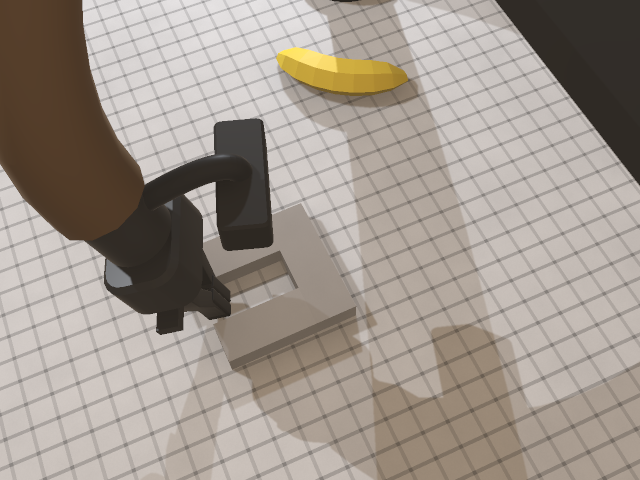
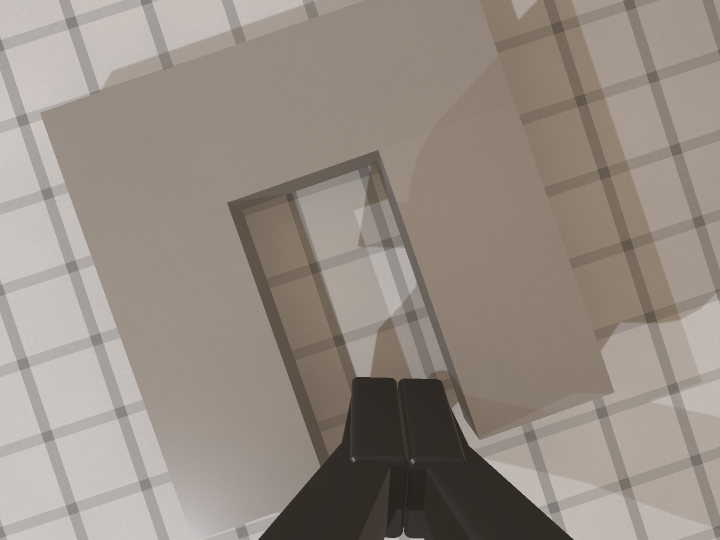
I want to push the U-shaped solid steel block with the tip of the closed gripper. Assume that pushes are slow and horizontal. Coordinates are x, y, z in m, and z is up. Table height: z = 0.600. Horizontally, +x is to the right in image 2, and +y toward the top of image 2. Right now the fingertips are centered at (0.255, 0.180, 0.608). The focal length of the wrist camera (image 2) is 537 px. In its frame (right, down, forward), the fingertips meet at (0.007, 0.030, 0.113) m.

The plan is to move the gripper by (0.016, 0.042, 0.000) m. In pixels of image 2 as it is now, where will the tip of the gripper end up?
(470, 211)

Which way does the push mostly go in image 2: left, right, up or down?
up

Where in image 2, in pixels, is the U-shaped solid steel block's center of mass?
(324, 234)

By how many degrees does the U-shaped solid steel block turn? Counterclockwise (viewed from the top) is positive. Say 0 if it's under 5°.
30

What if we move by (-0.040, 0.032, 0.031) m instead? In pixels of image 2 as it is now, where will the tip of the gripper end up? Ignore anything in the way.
(150, 257)
